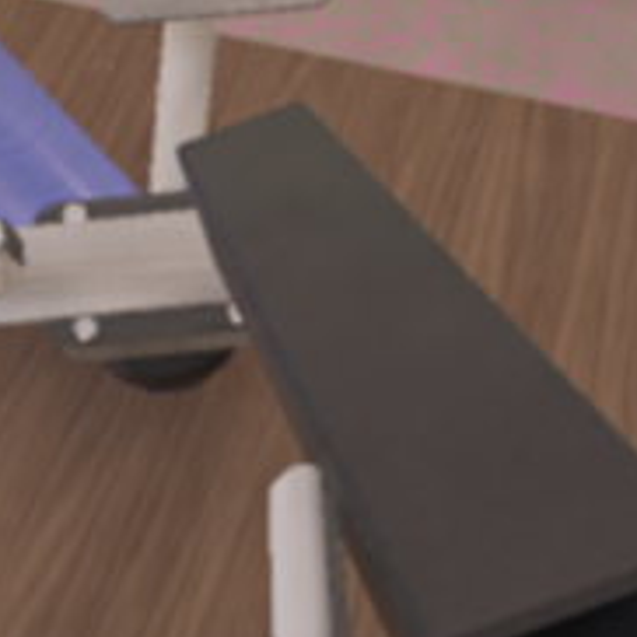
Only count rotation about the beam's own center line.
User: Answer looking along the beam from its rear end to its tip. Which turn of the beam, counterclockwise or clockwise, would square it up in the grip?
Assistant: clockwise
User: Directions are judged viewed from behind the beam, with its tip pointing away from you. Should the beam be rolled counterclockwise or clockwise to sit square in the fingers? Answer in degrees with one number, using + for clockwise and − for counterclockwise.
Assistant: 18
